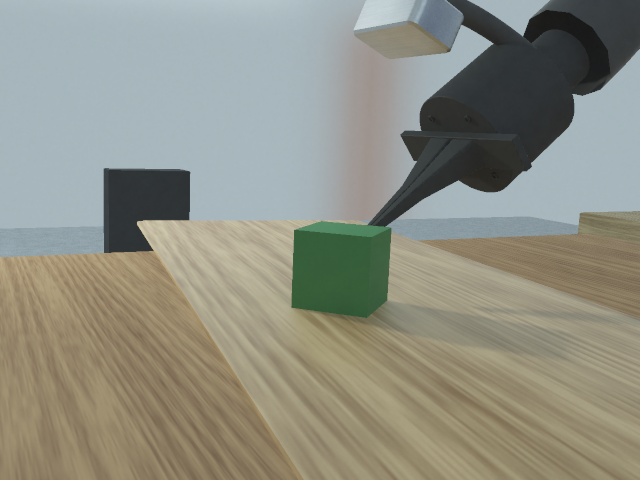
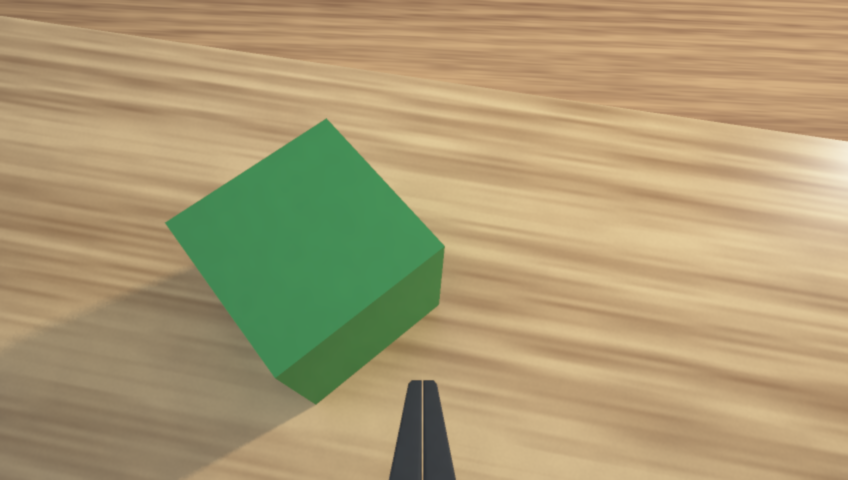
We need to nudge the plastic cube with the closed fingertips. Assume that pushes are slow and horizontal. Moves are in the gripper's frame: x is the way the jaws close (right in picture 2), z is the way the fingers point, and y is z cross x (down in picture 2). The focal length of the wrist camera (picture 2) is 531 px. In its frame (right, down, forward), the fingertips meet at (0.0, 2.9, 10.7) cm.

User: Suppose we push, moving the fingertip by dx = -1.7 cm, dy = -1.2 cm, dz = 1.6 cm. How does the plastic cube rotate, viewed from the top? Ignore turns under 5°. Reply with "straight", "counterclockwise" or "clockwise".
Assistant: straight

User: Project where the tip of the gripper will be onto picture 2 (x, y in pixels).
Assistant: (345, 290)

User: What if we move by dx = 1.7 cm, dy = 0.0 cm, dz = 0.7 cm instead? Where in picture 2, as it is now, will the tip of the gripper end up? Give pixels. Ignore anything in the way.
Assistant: (503, 361)

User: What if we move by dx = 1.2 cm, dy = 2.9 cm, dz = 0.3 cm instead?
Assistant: (472, 469)

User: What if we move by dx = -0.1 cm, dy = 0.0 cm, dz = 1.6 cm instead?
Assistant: (417, 333)

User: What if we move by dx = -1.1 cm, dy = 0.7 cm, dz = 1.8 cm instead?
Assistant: (374, 353)

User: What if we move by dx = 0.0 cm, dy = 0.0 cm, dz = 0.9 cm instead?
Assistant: (422, 355)

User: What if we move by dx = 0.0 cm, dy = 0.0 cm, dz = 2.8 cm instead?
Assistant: (422, 303)

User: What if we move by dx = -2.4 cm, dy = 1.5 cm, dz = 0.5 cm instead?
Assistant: (315, 417)
